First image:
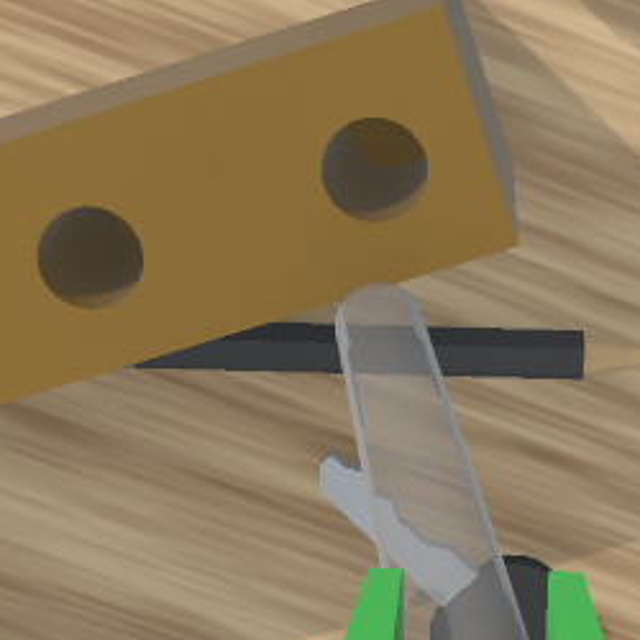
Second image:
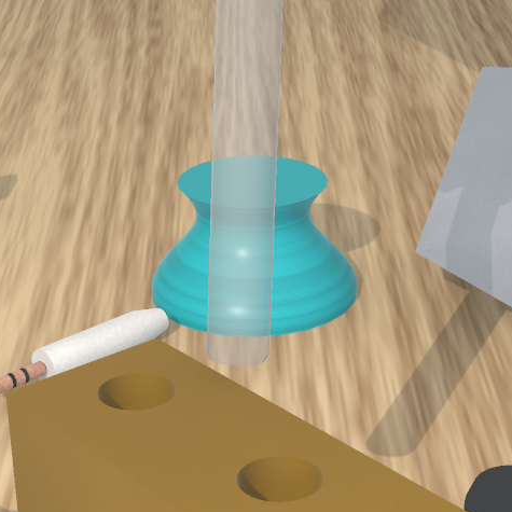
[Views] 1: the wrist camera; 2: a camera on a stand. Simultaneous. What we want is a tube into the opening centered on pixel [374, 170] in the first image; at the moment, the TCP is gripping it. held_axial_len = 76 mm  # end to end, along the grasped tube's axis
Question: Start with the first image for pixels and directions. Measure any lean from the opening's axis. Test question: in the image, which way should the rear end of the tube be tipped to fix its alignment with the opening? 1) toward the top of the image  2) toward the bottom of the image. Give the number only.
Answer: 1
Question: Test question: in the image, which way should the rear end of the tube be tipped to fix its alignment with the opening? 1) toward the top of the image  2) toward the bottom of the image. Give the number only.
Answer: 1
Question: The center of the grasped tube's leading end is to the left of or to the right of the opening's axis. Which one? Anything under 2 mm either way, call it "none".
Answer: none
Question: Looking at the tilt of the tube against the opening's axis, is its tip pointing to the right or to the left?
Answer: Left
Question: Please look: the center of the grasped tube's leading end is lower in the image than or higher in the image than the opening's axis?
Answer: Lower
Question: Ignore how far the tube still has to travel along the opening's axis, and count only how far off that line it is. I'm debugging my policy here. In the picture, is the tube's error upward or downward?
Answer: Downward
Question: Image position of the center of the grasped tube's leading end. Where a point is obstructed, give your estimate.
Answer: (377, 319)
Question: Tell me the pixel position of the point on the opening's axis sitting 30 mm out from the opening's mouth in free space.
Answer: (351, 228)
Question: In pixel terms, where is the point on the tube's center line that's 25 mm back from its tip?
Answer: (403, 418)
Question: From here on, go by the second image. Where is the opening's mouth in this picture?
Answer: (136, 391)
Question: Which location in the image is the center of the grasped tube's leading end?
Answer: (237, 358)
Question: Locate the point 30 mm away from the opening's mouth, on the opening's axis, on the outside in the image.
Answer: (126, 210)
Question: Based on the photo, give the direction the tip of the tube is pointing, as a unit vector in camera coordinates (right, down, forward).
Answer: [-0.04, 0.97, 0.24]
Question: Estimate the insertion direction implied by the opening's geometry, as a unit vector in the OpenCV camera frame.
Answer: [0.01, 0.90, 0.43]
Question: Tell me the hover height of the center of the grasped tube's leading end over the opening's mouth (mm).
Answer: 2
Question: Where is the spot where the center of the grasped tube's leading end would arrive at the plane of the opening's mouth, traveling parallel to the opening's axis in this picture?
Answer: (238, 369)
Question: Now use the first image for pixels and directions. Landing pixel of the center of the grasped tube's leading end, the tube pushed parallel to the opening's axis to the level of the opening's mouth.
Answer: (379, 314)
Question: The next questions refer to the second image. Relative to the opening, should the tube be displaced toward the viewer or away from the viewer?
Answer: Toward the viewer
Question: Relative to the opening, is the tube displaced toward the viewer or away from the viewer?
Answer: Away from the viewer
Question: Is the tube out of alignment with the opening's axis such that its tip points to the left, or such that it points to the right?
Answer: Left
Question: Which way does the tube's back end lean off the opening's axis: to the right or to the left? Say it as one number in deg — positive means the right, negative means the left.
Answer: 4
